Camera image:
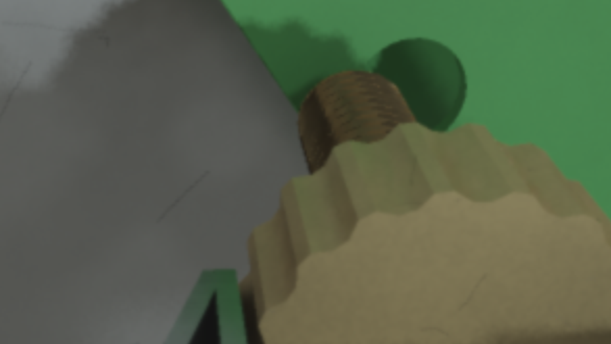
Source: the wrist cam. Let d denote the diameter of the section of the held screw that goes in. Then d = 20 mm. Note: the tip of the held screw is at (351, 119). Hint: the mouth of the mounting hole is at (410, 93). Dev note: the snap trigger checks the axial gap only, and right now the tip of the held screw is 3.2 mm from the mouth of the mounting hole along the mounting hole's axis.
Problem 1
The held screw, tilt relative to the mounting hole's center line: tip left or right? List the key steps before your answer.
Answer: Tip at (351, 119)
50 mm back along its center line: (410, 262)
If it were straight, that would be at (458, 261)
The difference has a component of 47.3 px left
At about 7.14 px/mm, that's 47.3 / 7.14 = 6.6 mm
Its tail end leans asin(6.6 / 50) = 8° that way, so its tip points right
=> Right

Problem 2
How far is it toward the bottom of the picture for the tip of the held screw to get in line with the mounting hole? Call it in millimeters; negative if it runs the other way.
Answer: -3.0

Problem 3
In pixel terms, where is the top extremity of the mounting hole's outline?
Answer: (414, 38)

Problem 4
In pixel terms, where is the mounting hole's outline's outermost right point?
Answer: (466, 90)

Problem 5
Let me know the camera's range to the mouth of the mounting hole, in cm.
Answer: 20.5 cm

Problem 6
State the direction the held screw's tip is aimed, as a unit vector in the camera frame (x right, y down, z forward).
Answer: [-0.02, -0.33, 0.94]

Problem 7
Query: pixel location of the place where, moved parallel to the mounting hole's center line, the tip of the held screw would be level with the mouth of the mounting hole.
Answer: (346, 112)
